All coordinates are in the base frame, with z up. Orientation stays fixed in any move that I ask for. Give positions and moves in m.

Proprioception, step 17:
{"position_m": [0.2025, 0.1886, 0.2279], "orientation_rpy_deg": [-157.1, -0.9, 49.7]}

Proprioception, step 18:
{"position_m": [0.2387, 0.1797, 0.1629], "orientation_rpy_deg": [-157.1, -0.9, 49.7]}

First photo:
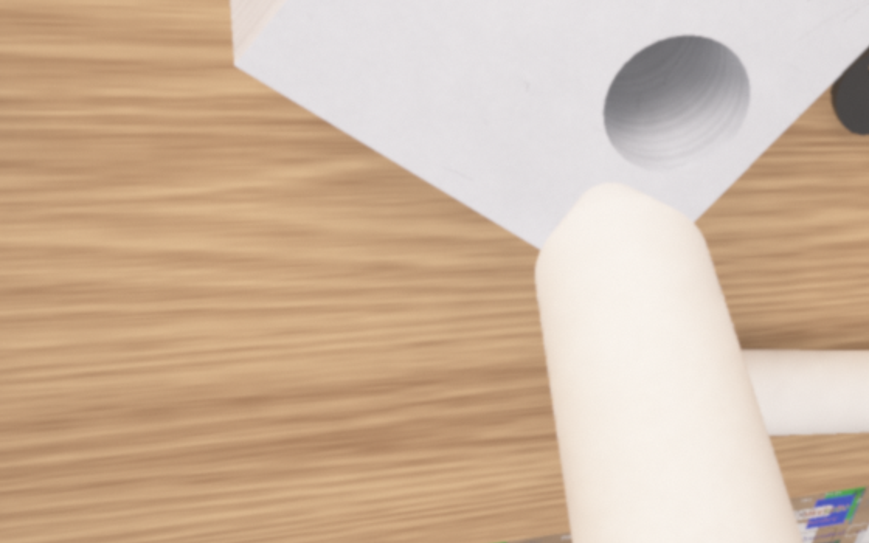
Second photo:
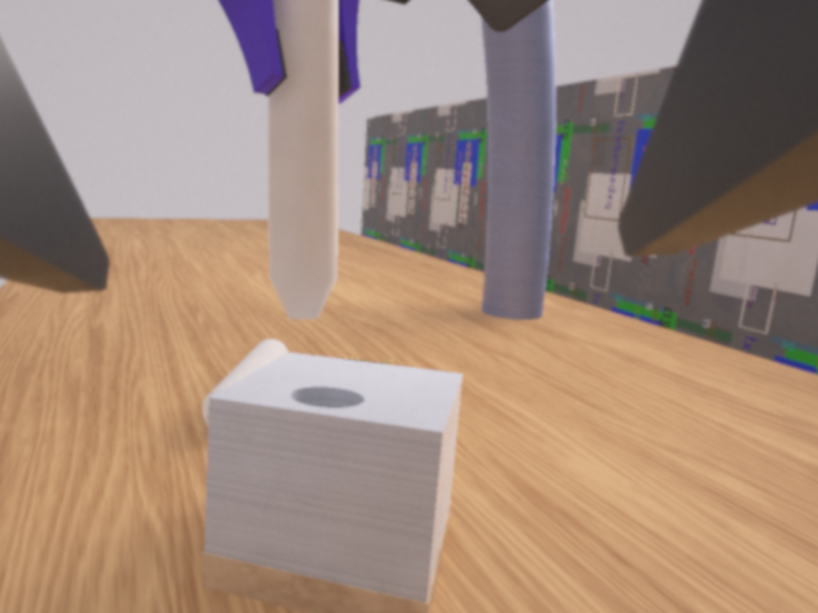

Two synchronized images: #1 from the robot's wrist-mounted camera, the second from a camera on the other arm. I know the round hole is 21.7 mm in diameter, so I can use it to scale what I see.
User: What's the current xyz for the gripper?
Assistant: [0.2387, 0.1797, 0.1629]
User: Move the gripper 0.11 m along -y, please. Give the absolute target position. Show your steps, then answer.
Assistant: Now at [0.2387, 0.1797, 0.1629]
Move by [0.0000, -0.1100, 0.0000]
x: 0.2387 + 0.0000 = 0.2387
y: 0.1797 - 0.1100 = 0.0697
z: 0.1629 + 0.0000 = 0.1629
So: [0.2387, 0.0697, 0.1629]
